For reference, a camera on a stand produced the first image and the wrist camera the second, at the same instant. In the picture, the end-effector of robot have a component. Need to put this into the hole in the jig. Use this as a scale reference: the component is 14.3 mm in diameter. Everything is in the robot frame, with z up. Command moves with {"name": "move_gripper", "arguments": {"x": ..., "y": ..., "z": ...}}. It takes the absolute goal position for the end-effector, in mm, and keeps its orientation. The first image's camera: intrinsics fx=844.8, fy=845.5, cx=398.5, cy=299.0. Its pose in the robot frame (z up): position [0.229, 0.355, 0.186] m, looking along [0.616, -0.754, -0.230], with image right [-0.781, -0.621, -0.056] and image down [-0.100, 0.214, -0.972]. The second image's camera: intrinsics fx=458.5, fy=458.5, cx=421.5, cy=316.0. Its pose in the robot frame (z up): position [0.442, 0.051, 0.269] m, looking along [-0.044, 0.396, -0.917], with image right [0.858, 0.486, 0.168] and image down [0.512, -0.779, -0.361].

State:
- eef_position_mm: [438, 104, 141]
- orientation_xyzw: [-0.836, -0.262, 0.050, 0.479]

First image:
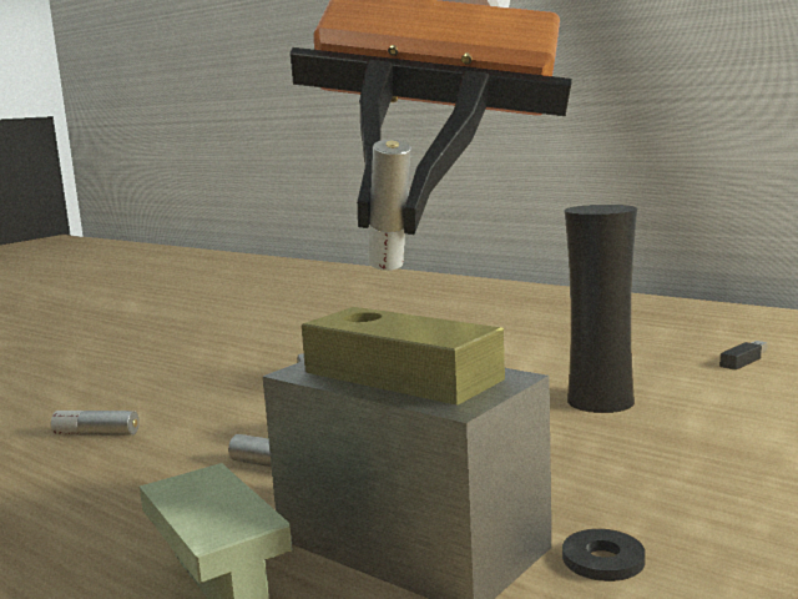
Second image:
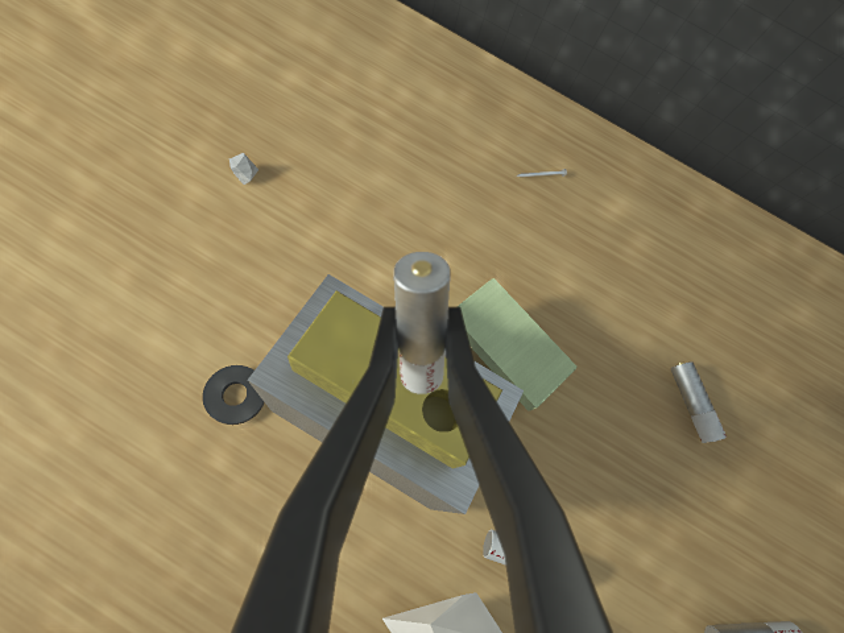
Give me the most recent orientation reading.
[-0.836, -0.262, 0.050, 0.479]

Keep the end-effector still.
{"name": "move_gripper", "arguments": {"x": 438, "y": 104, "z": 141}}
